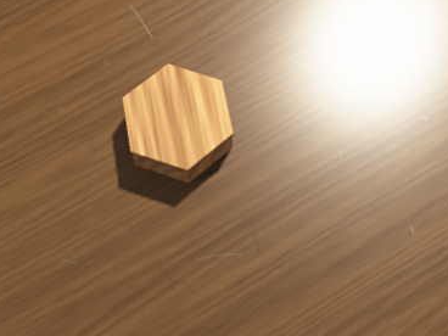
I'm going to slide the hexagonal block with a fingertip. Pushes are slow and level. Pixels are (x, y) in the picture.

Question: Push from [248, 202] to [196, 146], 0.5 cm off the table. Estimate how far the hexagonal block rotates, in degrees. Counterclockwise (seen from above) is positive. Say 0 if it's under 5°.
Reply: 0
